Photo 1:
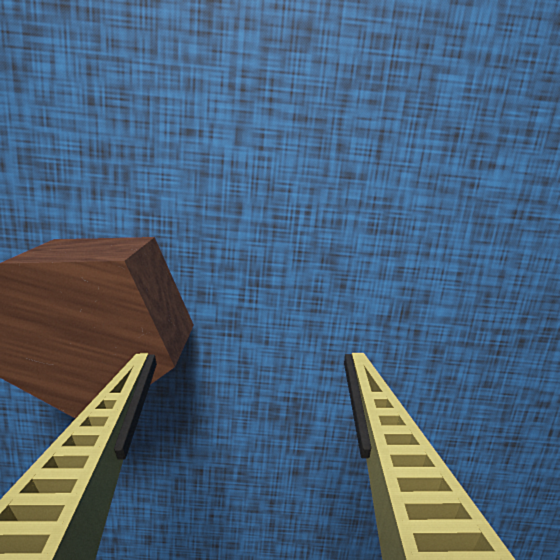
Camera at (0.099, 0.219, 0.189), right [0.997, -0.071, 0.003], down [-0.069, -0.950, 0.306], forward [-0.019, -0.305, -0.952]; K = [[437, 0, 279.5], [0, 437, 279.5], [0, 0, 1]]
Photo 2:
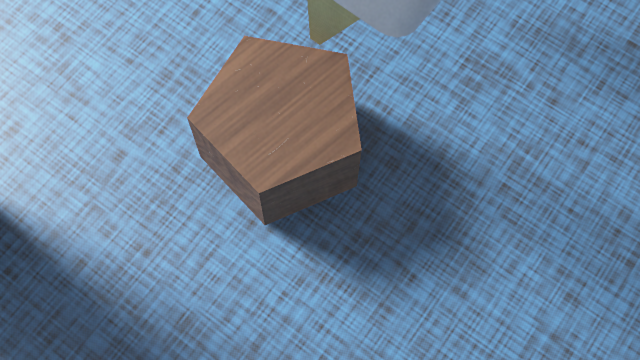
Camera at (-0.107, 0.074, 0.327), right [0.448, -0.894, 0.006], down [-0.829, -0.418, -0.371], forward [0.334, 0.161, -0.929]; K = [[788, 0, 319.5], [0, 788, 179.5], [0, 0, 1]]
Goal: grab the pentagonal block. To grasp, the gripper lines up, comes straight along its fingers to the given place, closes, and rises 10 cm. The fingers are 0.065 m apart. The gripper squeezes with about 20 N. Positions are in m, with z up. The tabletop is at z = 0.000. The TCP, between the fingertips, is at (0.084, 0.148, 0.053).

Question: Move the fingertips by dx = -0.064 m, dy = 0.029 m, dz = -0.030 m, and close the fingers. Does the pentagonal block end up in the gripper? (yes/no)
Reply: yes

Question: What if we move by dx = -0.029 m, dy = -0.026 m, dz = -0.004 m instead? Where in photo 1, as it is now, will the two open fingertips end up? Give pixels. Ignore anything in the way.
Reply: (93, 419) and (267, 419)

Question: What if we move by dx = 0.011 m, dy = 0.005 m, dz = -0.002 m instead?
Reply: (187, 342) and (375, 341)

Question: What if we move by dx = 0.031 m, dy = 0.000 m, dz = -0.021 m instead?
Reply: (249, 328) and (416, 328)

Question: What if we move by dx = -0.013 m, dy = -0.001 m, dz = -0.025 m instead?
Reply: (140, 332) and (302, 332)

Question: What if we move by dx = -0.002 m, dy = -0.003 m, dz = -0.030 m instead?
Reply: (172, 330) and (329, 330)

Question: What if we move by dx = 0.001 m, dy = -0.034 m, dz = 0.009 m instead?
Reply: (167, 457) and (353, 456)

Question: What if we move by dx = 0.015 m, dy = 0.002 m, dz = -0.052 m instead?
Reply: (217, 299) and (359, 298)

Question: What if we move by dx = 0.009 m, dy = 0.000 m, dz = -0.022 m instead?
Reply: (193, 329) and (358, 329)
